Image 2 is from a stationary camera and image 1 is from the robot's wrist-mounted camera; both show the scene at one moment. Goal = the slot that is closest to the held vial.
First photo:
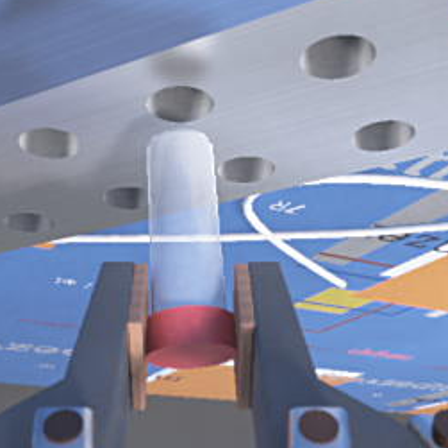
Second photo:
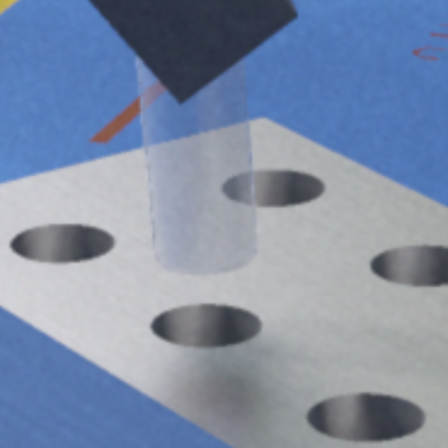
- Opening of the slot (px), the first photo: (180,105)
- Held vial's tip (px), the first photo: (179,144)
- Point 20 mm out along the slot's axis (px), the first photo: (181,202)
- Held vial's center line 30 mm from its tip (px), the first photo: (188,303)
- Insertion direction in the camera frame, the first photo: [-0.01, -0.87, 0.49]
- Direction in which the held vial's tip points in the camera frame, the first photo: [-0.06, -0.85, 0.53]
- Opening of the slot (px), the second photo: (206,325)
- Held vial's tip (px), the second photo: (206,258)
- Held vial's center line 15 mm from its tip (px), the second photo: (196,134)
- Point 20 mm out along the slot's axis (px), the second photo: (202,163)
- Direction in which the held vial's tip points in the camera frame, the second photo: [0.12, 0.95, 0.27]
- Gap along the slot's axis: 8.4 mm
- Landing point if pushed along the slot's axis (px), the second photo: (208,326)
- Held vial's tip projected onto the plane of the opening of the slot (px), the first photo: (179,105)
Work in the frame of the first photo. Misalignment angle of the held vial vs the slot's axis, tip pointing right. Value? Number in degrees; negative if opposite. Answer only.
-3
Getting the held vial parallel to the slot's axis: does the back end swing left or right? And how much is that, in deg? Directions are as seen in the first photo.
Left, 3 degrees
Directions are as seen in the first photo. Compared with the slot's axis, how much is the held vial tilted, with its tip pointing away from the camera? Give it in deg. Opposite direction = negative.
3
